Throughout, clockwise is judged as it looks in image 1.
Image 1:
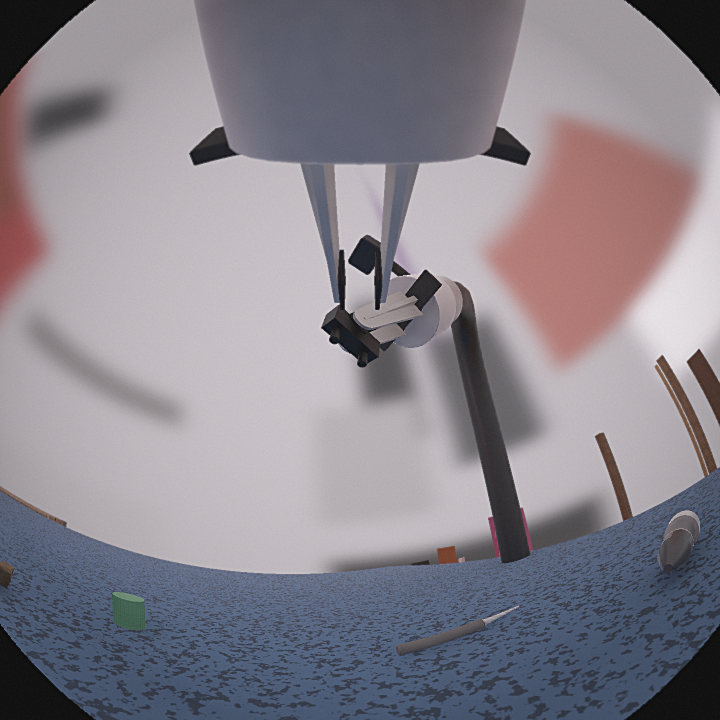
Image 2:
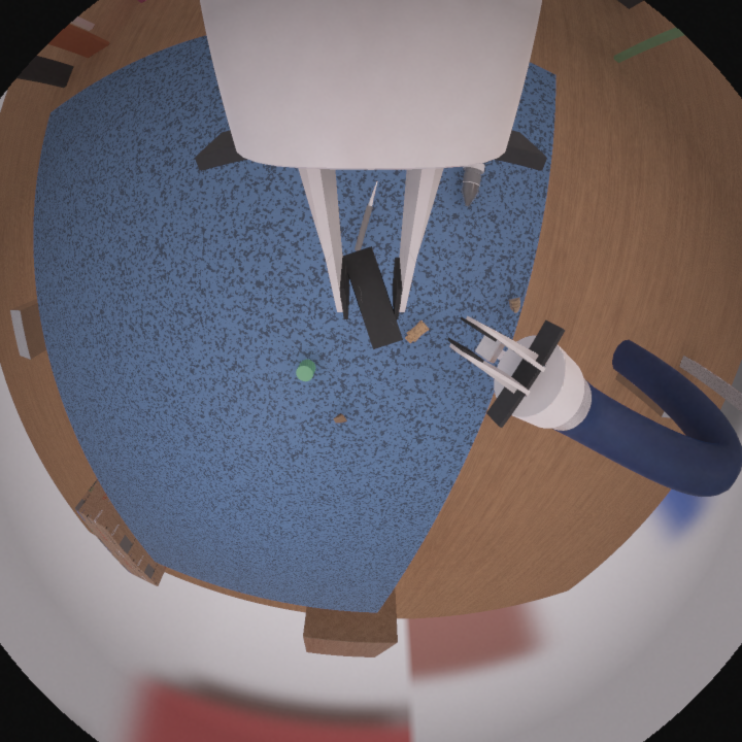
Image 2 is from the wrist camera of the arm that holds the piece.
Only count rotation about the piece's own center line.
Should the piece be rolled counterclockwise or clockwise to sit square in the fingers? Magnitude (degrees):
counterclockwise, 18°
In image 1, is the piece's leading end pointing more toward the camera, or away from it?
toward
